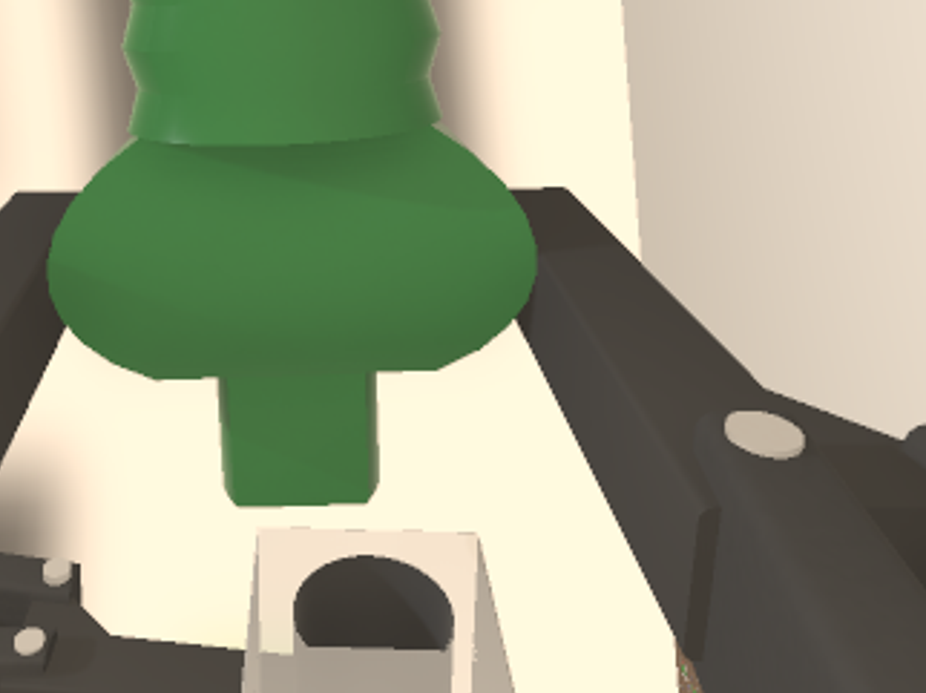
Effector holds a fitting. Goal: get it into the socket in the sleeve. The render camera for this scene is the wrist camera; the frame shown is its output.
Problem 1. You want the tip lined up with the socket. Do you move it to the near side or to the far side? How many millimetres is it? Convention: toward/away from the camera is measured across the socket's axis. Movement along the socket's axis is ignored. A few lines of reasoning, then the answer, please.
Tip at x=301, y=482, socket at x=372, y=611
Gap along the axis ≈ 14.3 mm
Pushed straight in, it lands at x=302, y=582
Its miss has a component of 26.1 px to the far side
Scale that way ≈ 6.13 px/mm
Offset = 26.1 / 6.13 = 4.3 mm
=> 4.3 mm to the near side
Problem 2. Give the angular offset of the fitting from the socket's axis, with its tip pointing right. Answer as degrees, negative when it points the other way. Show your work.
Tip at x=301, y=482
50 mm back along its center line: x=282, y=69
If it were straight, that would be at x=298, y=77
The difference has a component of 18.6 px left
At about 9.08 px/mm, that's 18.6 / 9.08 = 2.0 mm
Its back end leans asin(2.0 / 50) = 2° that way, so its tip points right
=> 2
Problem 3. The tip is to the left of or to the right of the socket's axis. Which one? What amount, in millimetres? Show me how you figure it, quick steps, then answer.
Tip at x=301, y=482, socket at x=372, y=611
Gap along the axis ≈ 14.3 mm
Pushed straight in, it lands at x=302, y=582
Its miss has a component of 70.9 px left
Scale that way ≈ 8.24 px/mm
Offset = 70.9 / 8.24 = 8.6 mm
=> 8.6 mm left
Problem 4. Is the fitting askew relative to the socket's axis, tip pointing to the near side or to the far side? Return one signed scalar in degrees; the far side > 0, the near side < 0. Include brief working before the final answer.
If it were straight, the fitting would be seen about 54° from end-on
It's seen about 60° from end-on
Its back end leans 60 - 54 = 6° to the far side, so its tip points to the near side
=> -6
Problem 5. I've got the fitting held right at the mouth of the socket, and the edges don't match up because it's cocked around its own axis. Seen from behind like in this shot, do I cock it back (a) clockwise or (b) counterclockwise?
a
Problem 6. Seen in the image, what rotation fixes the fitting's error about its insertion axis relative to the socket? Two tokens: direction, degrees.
clockwise 2
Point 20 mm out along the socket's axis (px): x=375, y=465
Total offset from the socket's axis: 9.6 mm
